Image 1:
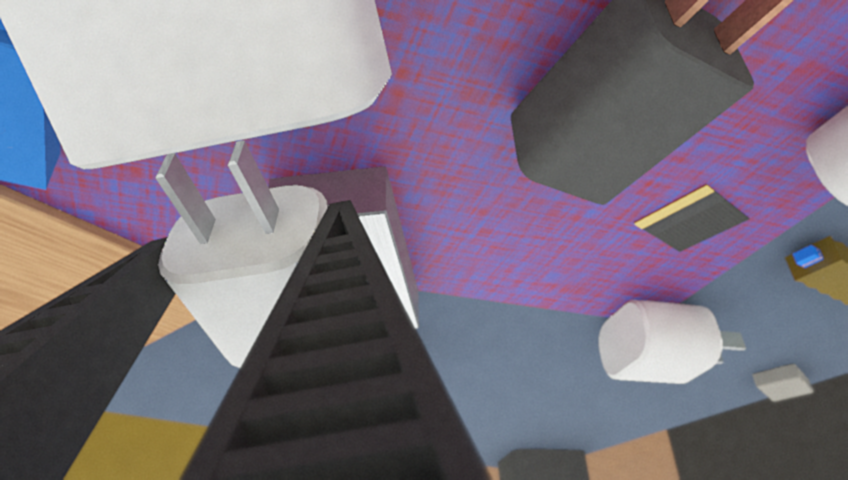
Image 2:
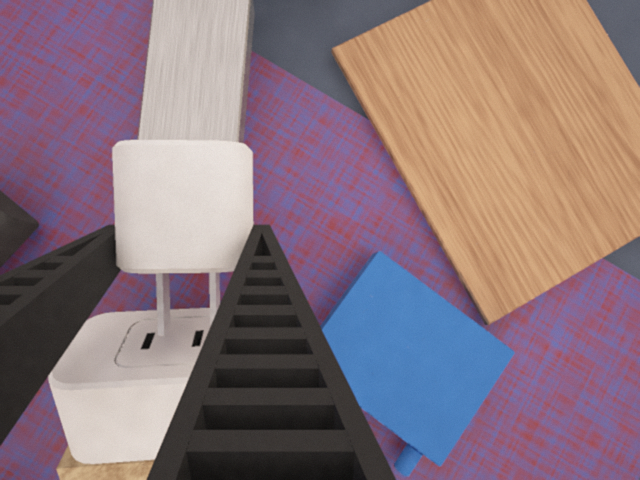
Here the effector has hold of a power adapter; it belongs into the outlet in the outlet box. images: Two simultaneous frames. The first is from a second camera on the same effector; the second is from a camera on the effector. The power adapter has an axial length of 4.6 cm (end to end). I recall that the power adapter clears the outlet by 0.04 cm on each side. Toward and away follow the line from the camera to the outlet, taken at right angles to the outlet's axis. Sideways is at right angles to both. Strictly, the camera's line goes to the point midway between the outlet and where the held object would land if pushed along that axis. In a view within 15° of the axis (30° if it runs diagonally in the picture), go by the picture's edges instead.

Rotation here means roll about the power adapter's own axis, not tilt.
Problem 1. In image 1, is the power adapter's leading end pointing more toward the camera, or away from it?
toward
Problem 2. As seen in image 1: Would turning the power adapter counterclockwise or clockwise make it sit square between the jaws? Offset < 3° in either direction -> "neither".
counterclockwise
